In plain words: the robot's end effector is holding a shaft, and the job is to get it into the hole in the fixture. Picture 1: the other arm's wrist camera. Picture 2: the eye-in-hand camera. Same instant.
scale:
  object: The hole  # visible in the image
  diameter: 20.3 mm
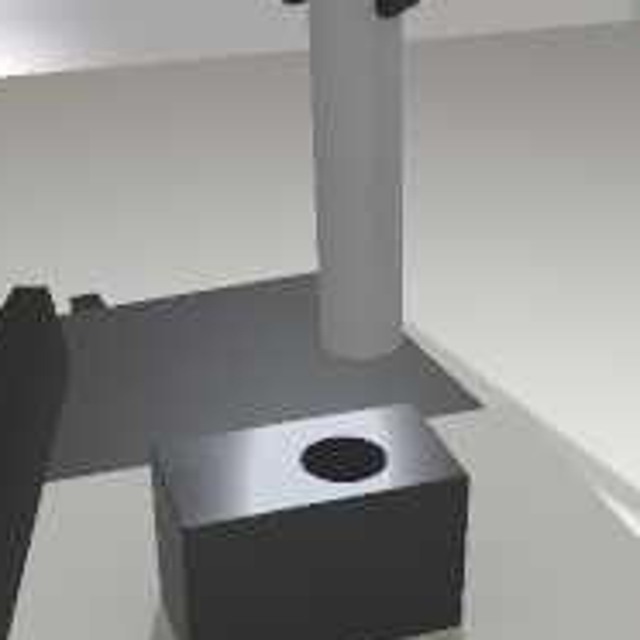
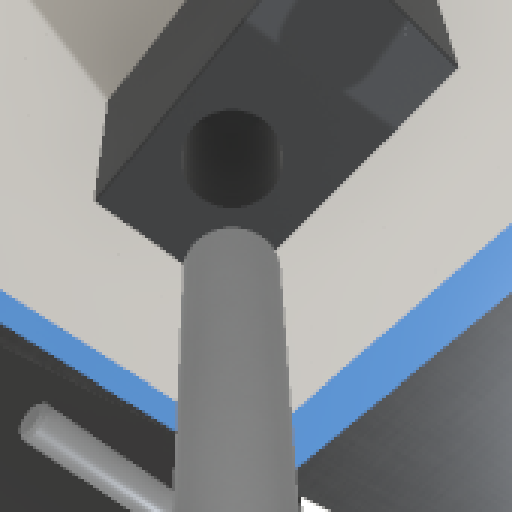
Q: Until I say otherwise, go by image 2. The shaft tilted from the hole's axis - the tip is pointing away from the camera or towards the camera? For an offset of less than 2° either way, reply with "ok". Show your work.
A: Tip at (231, 267)
50 mm back along its center line: (234, 437)
If it were straight, that would be at (234, 450)
The difference has a component of 13.0 px towards the camera
At about 4.8 px/mm, that's 13.0 / 4.8 = 2.7 mm
Its rear end leans asin(2.7 / 50) = 3° that way, so its tip points away from the camera
Answer: away
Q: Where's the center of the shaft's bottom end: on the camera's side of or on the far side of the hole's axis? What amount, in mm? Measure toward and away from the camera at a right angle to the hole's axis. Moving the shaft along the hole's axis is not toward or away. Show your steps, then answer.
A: Image 2: tip at (231, 267), hole at (231, 160)
Image 1: tip at (361, 345), hole at (344, 458)
Let g be the gap along the axis, d the offset away from image 2's camera, and s the offset to the right in image 2
s ≈ -0.4 mm
In image 2 it looks 18.6 mm out along the axis: 0.47 g + 0.88 d = 18.6
In image 1 it looks 25.5 mm out along the axis: 0.85 g + 0.46 d + 0.27 s = 25.5
Solving: g = 26.3 mm, d = 7.1 mm
Answer: far side, 7.1 mm
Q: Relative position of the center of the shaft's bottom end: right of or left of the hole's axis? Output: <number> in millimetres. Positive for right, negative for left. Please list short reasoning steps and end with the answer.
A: Tip at (231, 267), hole at (231, 160)
Gap along the axis ≈ 26.4 mm
Pushed straight in, it lands at (230, 193)
Its miss has a component of 1.9 px left
Scale that way ≈ 5.0 px/mm
Offset = 1.9 / 5.0 = 0.4 mm
Answer: -0.4
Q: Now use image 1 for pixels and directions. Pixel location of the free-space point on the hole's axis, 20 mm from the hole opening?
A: (344, 382)
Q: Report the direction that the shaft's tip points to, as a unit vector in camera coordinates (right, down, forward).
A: [-0.01, 0.87, 0.50]
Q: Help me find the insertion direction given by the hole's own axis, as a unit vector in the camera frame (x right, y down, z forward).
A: [-0.03, 0.89, 0.46]
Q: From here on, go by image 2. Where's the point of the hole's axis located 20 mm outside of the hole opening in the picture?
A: (232, 215)
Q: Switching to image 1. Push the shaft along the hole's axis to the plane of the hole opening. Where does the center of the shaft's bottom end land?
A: (360, 445)
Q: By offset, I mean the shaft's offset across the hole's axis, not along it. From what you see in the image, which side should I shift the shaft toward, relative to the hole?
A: The left
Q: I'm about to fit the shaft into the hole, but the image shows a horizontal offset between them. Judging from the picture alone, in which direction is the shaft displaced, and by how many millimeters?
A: Right, 3.8 mm.
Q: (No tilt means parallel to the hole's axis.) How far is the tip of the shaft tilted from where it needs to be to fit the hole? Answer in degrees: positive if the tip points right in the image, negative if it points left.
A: +2°
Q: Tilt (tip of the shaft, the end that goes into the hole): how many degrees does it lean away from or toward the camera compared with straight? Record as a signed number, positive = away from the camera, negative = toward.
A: 3°
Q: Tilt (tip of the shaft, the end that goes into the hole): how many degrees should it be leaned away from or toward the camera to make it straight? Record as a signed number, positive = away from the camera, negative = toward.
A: -3°
